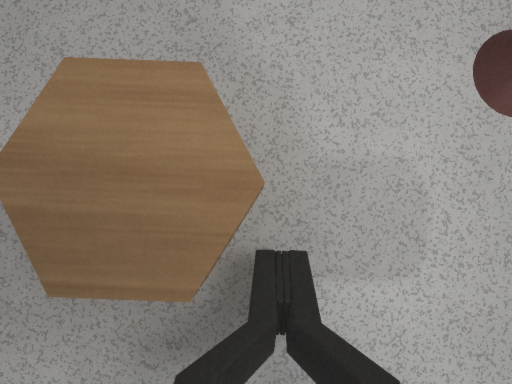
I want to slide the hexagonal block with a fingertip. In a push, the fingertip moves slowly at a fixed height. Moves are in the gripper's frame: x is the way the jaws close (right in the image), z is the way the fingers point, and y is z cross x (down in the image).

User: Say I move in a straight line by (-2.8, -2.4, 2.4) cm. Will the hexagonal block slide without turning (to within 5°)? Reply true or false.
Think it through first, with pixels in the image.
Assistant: The push goes from (279, 269) to (210, 181).
In the image, it goes mostly up.
The center of mass is at (145, 182). Projected to the push's height, it's at (149, 183).
The push's line passes right of the center of mass.
Pushing up, right of the center of mass, turns it counterclockwise.
Answer: false
